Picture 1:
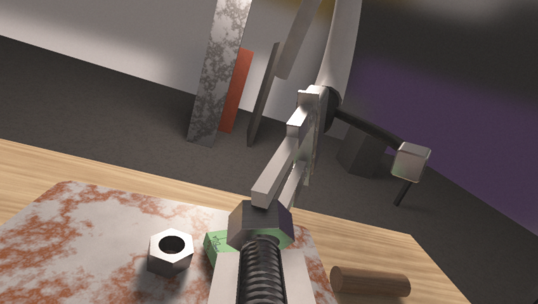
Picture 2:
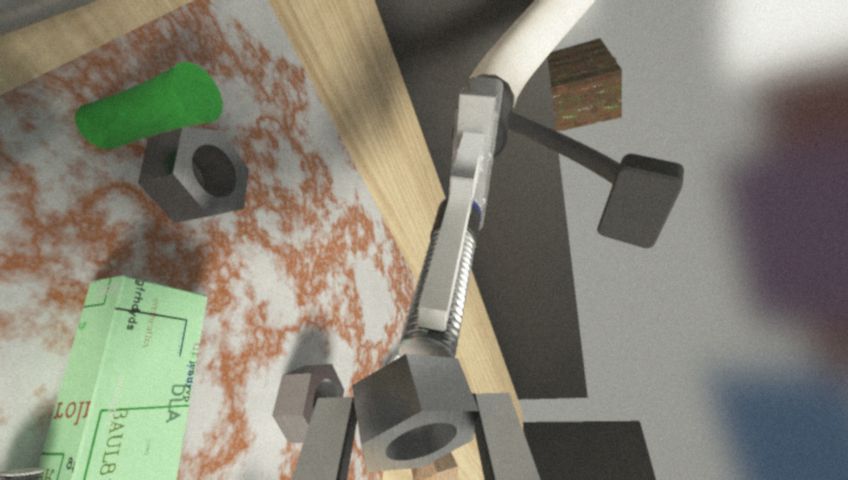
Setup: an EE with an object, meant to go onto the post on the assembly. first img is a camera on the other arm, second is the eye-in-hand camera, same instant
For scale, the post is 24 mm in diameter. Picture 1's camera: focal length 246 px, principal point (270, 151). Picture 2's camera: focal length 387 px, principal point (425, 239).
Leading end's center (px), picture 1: (260, 242)
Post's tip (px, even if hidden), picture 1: (260, 252)
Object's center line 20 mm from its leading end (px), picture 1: (260, 215)
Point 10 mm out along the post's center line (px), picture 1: (259, 241)
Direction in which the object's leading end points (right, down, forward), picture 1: [0.04, 0.71, -0.70]
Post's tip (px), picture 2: (425, 357)
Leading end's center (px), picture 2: (407, 386)
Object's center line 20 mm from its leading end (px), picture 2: (421, 441)
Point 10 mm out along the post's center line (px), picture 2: (420, 380)
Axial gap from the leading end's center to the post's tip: 14 mm
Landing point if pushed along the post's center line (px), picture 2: (415, 354)
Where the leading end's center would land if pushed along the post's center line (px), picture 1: (261, 258)
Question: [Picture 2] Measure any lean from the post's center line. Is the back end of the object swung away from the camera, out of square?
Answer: No
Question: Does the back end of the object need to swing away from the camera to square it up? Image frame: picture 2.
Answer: Yes
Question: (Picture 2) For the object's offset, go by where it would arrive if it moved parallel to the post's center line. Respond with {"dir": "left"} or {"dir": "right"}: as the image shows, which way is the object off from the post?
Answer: {"dir": "left"}
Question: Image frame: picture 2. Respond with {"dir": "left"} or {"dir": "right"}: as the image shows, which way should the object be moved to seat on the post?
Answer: {"dir": "right"}
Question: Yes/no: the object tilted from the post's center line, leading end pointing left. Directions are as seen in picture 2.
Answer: Yes
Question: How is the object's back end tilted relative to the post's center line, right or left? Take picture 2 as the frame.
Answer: Right
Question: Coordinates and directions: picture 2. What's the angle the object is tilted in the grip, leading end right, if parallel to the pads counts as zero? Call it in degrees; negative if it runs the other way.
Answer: -14
